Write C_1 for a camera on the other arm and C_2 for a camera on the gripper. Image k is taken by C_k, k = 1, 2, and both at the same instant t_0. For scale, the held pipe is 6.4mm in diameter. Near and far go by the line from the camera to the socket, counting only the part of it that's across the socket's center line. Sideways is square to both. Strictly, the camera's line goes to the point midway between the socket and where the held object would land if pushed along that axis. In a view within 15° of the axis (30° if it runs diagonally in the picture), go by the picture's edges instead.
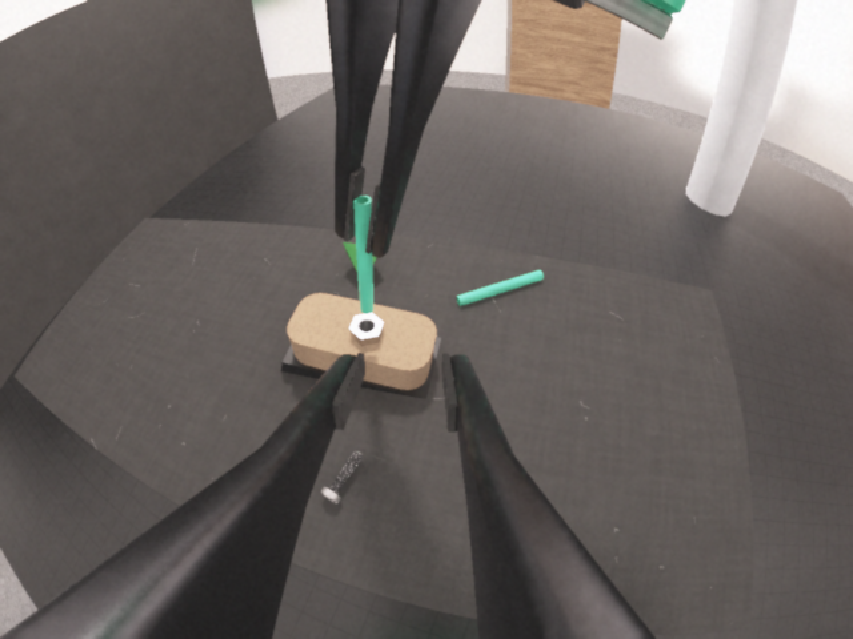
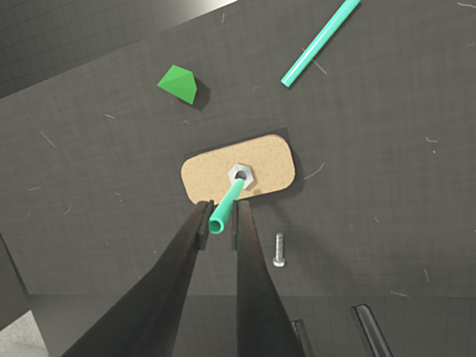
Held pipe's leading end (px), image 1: (366, 308)
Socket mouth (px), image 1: (366, 325)
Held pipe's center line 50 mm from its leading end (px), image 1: (363, 223)
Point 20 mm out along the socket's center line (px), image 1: (364, 298)
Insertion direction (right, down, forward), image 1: [-0.08, 0.63, 0.77]
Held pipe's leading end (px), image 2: (239, 183)
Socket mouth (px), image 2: (240, 176)
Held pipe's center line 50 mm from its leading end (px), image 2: (221, 215)
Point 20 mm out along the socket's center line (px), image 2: (235, 184)
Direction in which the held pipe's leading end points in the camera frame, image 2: [0.16, -0.23, 0.96]
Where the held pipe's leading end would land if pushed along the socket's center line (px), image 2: (243, 178)
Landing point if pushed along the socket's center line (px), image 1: (367, 328)

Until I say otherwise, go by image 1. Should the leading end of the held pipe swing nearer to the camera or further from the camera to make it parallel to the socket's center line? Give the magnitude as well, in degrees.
0°

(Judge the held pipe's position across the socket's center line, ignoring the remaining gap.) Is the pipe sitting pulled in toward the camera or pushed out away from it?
Pulled in toward the camera, 1.7 mm.

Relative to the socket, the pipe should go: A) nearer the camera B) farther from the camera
B

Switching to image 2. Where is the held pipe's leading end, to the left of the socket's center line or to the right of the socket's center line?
Right

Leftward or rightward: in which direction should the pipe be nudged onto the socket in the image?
Leftward
